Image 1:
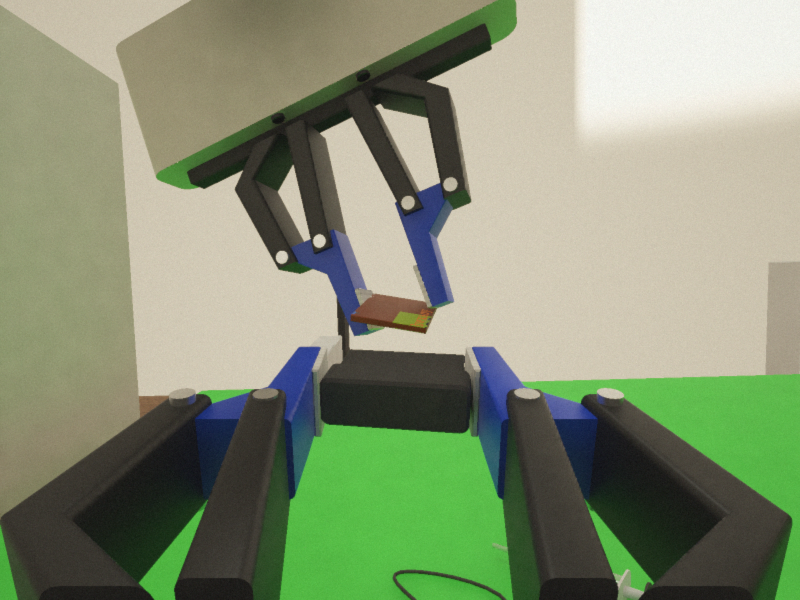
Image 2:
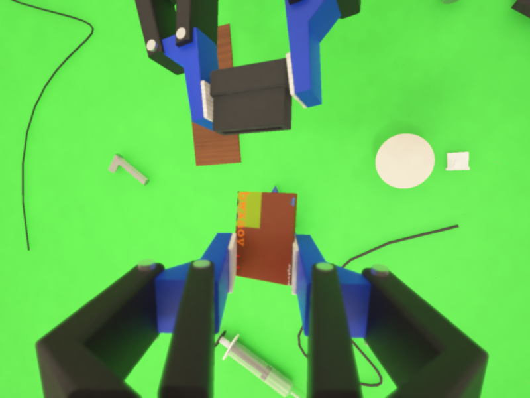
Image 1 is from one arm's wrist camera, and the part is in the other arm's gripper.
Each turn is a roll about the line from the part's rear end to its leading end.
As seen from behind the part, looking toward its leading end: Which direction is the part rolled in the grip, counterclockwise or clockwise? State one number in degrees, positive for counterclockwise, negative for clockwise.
30
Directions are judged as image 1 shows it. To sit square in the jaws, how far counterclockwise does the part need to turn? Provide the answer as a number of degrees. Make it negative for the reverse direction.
30
